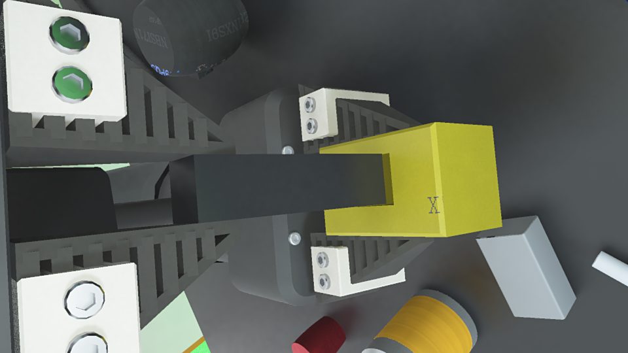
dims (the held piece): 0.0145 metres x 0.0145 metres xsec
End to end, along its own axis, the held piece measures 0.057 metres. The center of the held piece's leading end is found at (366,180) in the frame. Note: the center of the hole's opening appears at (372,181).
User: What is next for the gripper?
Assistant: It's lined up and straight, so slide it straight in.
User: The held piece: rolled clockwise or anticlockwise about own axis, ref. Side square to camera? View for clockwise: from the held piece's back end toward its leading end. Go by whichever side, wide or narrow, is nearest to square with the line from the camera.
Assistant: Anticlockwise
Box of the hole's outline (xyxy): [353, 152, 393, 207]
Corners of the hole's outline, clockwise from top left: (353,159), (389,152), (393,205), (357,207)
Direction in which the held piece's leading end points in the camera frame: [0.78, -0.04, 0.62]
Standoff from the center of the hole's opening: 2.9 mm
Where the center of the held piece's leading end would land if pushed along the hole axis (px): (373,180)
